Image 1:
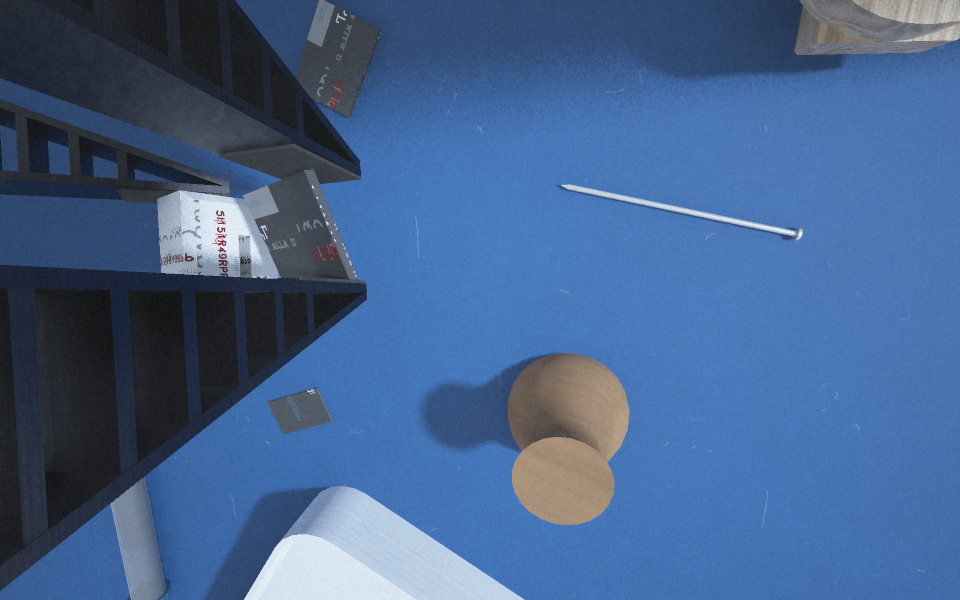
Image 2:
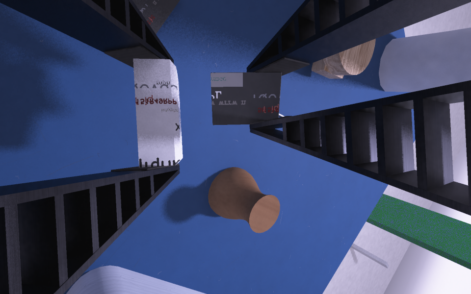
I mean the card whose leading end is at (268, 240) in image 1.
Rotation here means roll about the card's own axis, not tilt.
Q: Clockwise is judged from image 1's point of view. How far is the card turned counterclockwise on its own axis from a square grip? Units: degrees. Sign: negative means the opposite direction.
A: 23.0

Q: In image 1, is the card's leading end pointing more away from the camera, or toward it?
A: Away

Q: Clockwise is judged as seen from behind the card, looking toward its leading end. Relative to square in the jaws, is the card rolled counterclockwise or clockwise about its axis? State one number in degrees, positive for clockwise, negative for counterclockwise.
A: -23.0

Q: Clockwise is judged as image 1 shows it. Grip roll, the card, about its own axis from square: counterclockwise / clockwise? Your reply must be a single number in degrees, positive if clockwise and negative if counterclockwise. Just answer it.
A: -23.0
